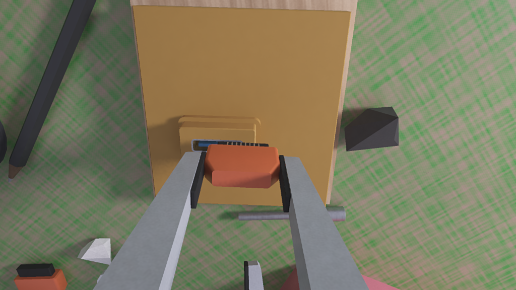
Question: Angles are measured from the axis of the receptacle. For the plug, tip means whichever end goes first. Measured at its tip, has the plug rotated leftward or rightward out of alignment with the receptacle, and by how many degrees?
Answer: Leftward, 3°

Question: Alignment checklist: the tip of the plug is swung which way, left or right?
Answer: left

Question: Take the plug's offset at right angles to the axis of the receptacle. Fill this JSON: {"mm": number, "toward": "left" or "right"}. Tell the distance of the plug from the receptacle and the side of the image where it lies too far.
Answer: {"mm": 11, "toward": "right"}

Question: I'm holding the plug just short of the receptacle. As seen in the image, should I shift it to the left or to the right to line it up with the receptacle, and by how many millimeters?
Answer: To the left, 11 mm

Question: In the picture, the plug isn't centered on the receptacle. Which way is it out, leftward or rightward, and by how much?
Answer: Rightward, 11 mm

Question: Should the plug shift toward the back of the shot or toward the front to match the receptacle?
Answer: Toward the back

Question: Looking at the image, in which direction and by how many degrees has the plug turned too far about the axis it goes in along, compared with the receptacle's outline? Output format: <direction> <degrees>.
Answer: clockwise 2

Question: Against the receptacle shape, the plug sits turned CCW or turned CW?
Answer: CW
